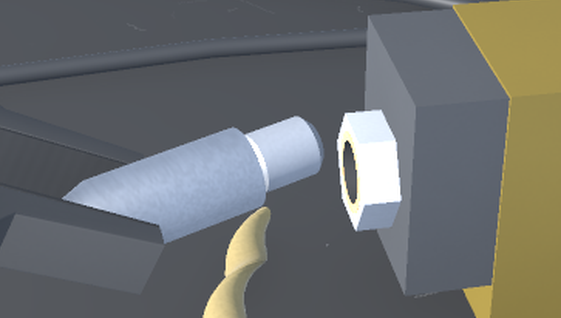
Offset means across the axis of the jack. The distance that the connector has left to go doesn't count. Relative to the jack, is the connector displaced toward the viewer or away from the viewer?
Away from the viewer

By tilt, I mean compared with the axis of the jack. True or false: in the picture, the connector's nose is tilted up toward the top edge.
True

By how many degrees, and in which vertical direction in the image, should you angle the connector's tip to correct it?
14° down

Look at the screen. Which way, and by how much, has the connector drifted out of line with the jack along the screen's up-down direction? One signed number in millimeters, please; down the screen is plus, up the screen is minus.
-6.1 mm

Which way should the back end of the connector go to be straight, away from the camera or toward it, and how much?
Away from the camera, 13 degrees.

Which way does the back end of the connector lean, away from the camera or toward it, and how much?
Toward the camera, 13 degrees.
